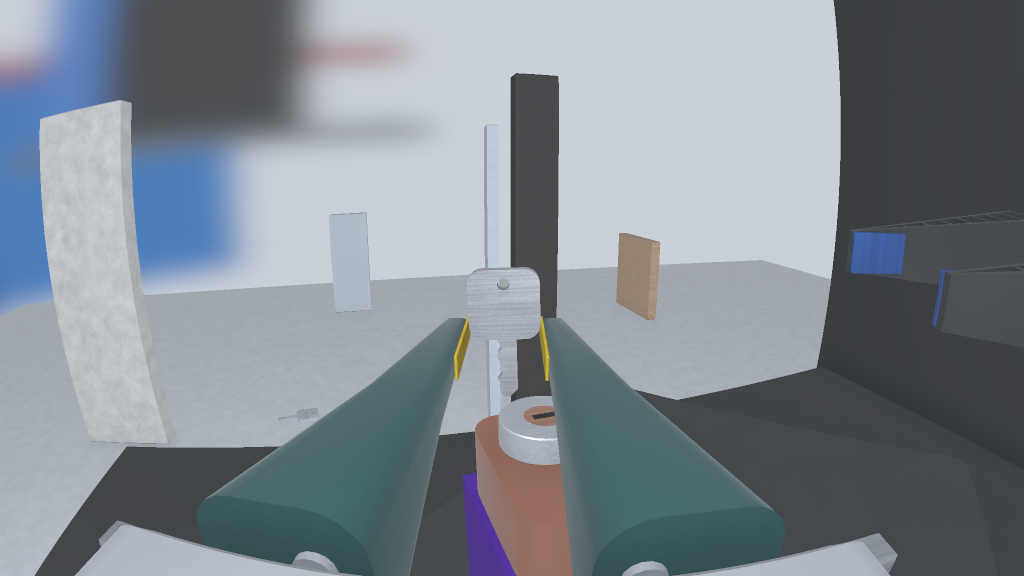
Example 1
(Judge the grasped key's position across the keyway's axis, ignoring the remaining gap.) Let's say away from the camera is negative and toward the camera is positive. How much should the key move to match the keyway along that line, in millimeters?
+14.7 mm

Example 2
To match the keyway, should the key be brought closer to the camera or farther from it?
Closer

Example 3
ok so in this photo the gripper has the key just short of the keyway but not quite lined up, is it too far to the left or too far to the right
too far to the left

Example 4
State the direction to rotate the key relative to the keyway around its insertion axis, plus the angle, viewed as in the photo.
counterclockwise, 19°
